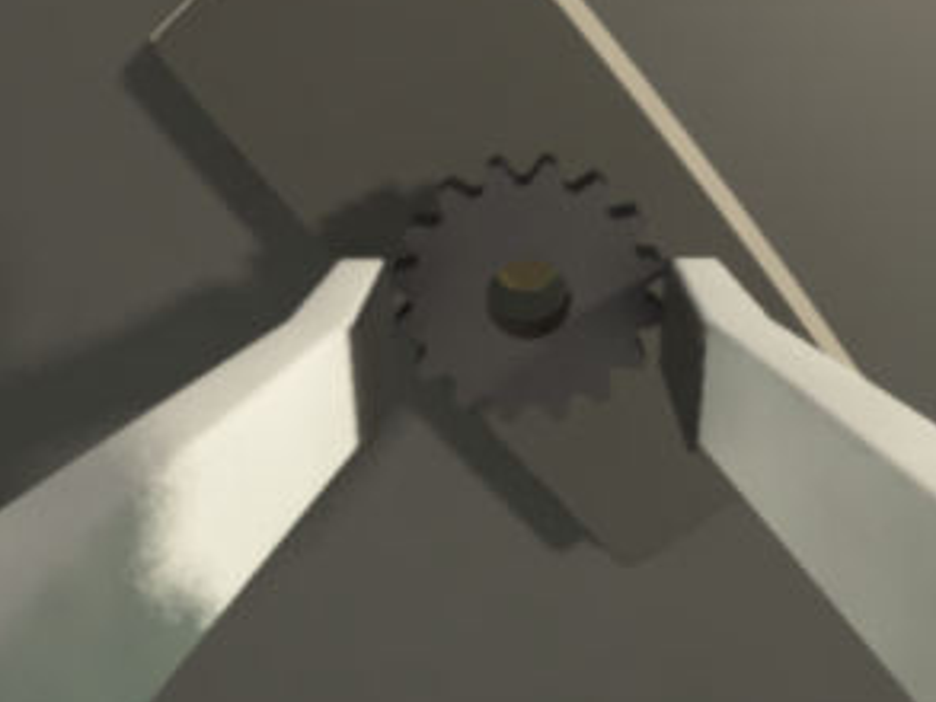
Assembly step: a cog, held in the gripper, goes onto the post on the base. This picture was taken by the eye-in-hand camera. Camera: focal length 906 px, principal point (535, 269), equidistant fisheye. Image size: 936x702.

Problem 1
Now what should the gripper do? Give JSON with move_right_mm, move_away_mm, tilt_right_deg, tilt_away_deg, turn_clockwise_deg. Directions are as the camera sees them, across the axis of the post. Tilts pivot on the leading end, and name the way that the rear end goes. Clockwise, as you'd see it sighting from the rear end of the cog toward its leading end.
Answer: {"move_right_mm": 0.0, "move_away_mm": 0.1, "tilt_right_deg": 0, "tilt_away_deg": 0, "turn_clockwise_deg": 0}
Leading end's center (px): (527, 283)
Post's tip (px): (527, 260)
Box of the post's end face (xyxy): [500, 235, 553, 285]
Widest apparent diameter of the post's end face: 53 px
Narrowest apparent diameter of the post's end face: 50 px
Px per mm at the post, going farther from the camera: 5.3
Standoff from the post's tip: 12.8 mm
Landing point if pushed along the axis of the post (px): (527, 260)
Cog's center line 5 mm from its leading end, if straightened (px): (527, 293)
